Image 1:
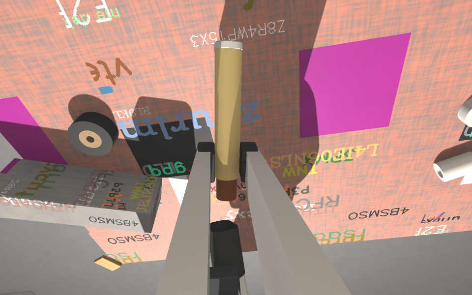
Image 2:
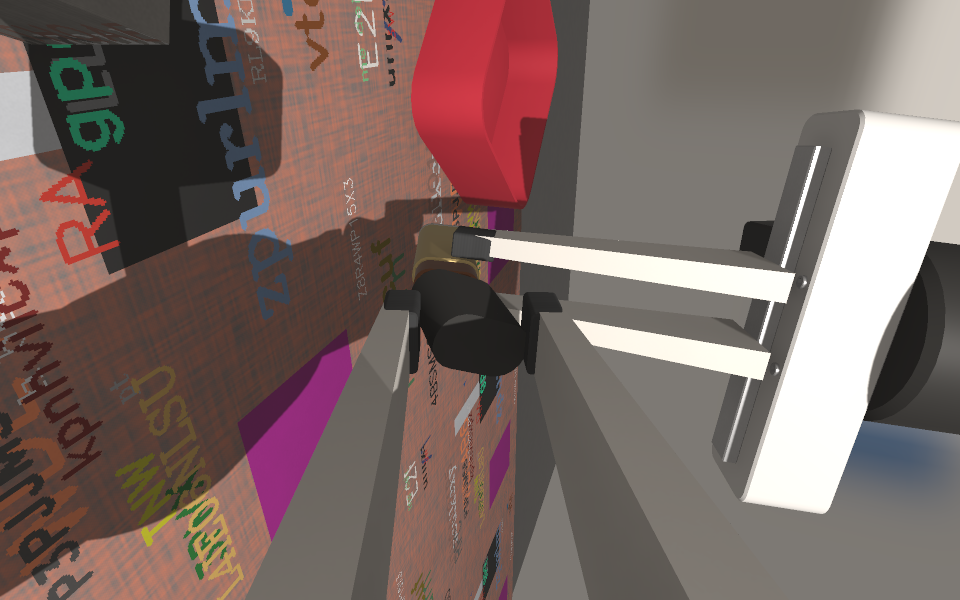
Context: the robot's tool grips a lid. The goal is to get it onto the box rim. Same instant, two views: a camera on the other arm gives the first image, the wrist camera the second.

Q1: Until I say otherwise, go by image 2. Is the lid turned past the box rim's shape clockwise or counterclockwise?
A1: clockwise
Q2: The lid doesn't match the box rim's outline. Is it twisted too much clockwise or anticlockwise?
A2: clockwise
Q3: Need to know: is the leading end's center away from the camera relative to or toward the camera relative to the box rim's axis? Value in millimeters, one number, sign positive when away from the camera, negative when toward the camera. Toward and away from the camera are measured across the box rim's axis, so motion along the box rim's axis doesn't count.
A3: -2.6
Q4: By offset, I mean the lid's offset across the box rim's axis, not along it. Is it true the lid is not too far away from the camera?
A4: Yes
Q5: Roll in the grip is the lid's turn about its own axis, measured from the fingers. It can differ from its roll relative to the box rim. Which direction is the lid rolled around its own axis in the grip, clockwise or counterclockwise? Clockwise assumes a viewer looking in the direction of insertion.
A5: clockwise
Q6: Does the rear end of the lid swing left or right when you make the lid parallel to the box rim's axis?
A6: left
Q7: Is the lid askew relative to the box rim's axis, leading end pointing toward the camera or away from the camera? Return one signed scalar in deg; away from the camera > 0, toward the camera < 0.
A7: -11
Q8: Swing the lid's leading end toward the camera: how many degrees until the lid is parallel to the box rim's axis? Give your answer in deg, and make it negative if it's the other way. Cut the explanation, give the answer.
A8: -11
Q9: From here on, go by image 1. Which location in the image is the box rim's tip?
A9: [226, 193]
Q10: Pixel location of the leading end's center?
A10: [221, 225]
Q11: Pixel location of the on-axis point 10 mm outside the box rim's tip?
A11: [225, 207]
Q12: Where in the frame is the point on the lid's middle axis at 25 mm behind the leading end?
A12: [227, 264]
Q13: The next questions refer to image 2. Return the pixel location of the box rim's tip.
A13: [446, 287]
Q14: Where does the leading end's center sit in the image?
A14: [452, 298]
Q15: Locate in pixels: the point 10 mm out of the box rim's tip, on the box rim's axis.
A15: [447, 295]
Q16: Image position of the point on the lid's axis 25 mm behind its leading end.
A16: [477, 339]
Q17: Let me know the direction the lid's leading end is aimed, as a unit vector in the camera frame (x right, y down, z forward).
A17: [-0.32, -0.46, 0.83]
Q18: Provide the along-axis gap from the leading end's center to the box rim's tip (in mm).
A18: 21.7 mm
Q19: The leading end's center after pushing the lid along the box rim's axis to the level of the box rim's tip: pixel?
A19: [451, 279]
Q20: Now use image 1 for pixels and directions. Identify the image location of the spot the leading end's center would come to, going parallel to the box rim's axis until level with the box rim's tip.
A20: [221, 194]
